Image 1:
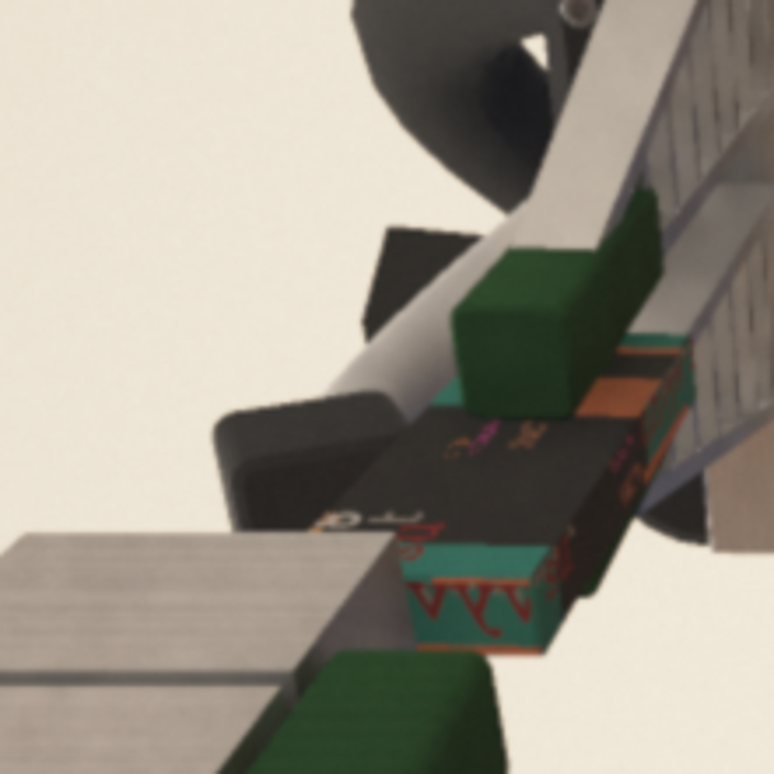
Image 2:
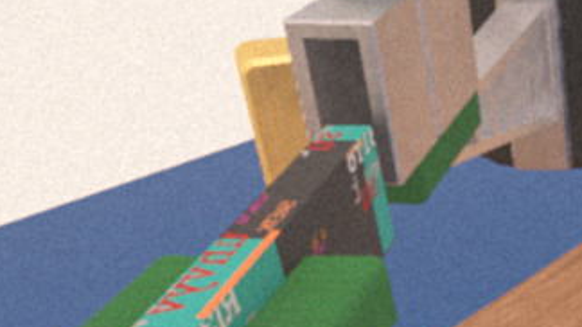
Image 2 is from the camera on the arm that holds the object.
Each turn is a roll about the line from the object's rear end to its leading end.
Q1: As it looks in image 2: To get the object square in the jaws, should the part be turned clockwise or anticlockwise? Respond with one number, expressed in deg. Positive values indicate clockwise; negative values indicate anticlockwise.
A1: 0
